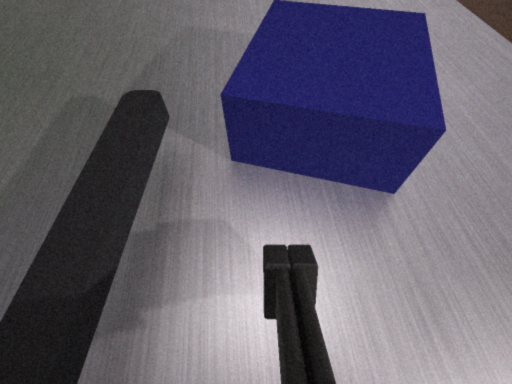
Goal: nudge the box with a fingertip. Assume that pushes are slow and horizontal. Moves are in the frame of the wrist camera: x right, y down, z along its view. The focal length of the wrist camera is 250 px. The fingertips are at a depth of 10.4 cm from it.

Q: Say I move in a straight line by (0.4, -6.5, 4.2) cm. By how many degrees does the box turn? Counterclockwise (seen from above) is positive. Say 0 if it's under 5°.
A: -8

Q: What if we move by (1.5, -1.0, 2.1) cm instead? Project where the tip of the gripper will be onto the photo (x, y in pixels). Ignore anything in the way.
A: (312, 236)
